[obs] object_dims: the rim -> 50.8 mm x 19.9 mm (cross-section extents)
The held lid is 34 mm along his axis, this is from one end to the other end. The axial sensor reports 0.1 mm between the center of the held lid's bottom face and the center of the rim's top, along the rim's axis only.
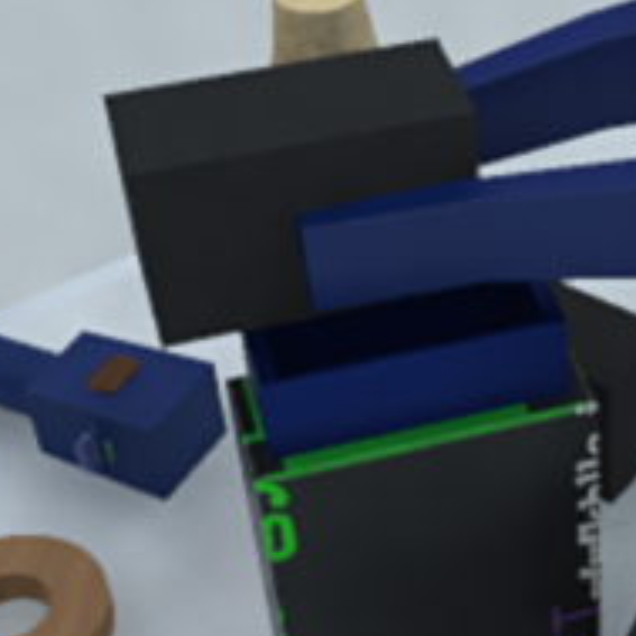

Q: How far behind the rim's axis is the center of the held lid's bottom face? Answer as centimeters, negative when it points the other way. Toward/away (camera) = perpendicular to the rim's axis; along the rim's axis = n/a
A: 1.37
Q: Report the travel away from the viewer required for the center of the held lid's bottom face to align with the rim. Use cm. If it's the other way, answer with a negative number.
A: -1.37
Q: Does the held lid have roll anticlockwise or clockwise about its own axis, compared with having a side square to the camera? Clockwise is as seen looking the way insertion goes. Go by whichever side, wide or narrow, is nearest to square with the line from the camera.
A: Anticlockwise
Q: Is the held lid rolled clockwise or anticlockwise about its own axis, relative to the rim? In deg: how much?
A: 0 deg
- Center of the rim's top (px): x=402, y=316
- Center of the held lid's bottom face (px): x=313, y=273
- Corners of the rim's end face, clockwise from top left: x=236, y=311, x=532, y=250, x=567, y=320, x=260, y=387
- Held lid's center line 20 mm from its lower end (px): x=299, y=176
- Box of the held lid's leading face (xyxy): [139, 204, 487, 349]
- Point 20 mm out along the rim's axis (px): x=391, y=218
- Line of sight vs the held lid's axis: 52 deg
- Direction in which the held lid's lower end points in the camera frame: [-0.02, 0.74, 0.67]
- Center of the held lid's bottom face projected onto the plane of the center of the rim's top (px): x=313, y=274
